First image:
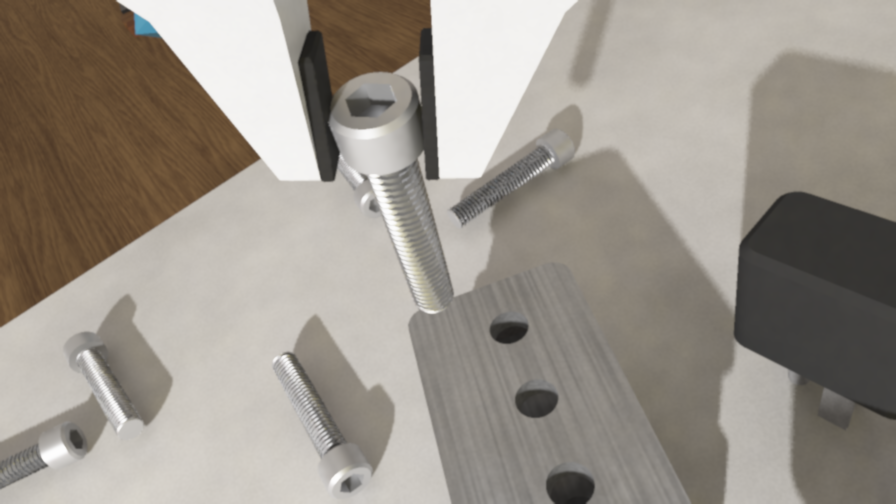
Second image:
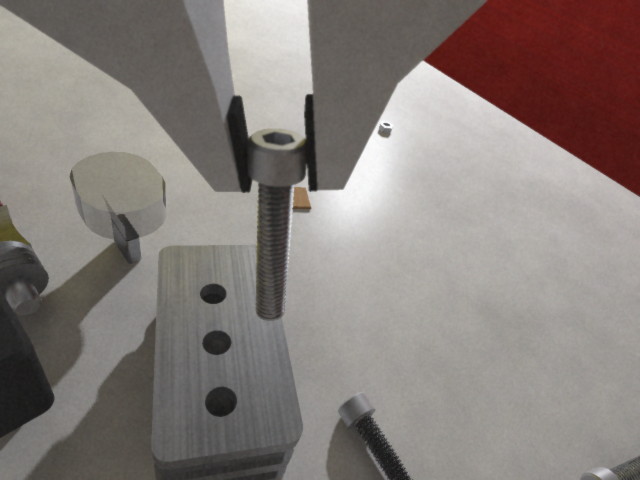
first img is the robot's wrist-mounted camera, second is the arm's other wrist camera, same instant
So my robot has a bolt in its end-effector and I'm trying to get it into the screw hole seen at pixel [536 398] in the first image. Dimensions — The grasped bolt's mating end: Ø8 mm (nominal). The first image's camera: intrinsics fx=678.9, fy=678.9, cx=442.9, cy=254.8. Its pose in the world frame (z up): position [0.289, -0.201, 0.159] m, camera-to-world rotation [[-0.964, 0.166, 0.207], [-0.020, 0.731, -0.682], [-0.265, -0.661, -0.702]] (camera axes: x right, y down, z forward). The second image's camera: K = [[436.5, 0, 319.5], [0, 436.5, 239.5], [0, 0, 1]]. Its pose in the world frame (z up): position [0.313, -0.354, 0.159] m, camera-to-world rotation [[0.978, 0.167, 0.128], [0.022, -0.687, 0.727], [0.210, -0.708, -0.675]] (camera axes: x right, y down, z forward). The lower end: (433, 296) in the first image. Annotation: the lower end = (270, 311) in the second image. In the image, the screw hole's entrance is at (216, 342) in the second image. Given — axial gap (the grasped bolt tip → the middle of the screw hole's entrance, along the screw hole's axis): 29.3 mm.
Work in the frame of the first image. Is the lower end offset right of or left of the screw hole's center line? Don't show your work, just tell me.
Left
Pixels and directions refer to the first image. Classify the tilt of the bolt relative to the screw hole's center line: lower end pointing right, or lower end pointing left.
Left
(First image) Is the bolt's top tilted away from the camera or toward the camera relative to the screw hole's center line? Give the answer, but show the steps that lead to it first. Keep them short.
If it were straight, the bolt would be seen about 43° from end-on
It's seen about 33° from end-on
Its top leans 43 - 33 = 10° toward the camera, so its lower end points away from the camera
Final answer: Toward
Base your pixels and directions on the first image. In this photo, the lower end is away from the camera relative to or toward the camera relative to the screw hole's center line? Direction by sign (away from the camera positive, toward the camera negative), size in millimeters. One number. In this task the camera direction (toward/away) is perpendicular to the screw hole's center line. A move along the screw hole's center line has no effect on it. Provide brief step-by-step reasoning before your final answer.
The first image: lower end at (433, 296), screw hole at (536, 398)
The second image: lower end at (270, 311), screw hole at (216, 342)
Let g be the gap along the axis, d the offset away from the first image's camera, and s the offset to the right in the first image
s ≈ -11.6 mm
In the first image it looks 23.5 mm out along the axis: 0.53 g + 0.85 d + 0.06 s = 23.5
In the second image it looks 8.7 mm out along the axis: 0.54 g - 0.83 d - 0.14 s = 8.7
Solving: g = 29.0 mm, d = 10.4 mm
Final answer: 10.4
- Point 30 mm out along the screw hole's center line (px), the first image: (507, 311)
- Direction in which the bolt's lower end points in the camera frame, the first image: [0.16, 0.57, 0.81]
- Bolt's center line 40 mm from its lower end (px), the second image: (276, 178)
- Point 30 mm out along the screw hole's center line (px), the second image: (222, 282)
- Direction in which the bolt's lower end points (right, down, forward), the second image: [-0.10, 0.81, 0.58]
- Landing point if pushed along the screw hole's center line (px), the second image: (257, 367)
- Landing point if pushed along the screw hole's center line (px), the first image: (470, 379)
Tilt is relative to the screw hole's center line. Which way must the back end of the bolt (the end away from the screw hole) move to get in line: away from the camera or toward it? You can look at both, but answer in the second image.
Toward it
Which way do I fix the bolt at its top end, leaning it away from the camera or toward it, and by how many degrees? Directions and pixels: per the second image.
Toward the camera, 8°
